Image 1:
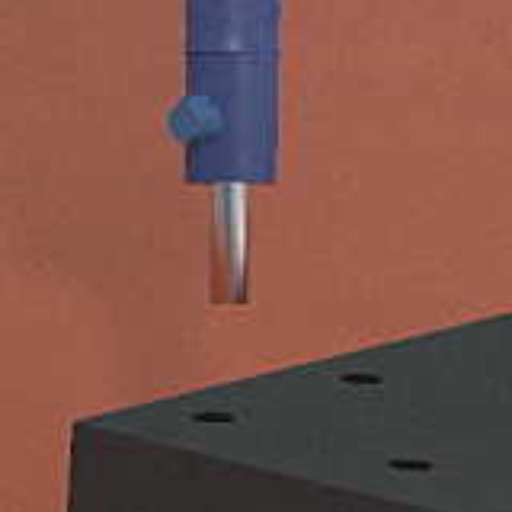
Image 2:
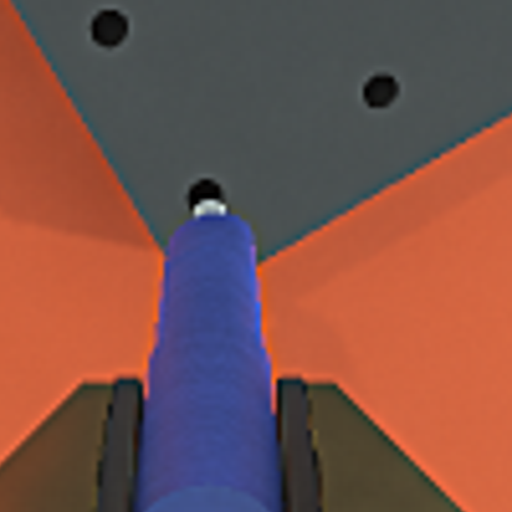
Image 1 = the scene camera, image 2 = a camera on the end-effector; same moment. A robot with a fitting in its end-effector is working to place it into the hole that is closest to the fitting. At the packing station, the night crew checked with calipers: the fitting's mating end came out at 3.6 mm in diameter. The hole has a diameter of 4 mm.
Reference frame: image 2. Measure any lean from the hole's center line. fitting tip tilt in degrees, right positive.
13
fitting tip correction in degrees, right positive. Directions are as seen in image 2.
-13
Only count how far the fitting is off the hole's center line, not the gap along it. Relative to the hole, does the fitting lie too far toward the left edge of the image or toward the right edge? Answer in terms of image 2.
It lies too far toward the left edge.
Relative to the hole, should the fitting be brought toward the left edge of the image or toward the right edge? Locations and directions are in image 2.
It should be brought toward the right edge.
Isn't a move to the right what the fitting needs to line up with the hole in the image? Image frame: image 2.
Yes
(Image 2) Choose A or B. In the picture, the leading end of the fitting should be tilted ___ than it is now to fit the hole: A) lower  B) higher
B
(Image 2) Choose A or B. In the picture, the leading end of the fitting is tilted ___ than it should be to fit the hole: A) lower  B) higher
A
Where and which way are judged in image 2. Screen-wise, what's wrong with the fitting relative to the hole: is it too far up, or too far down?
It's too far up on the screen.
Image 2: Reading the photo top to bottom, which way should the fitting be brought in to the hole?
Toward the bottom
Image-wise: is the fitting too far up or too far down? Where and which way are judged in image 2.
Too far up
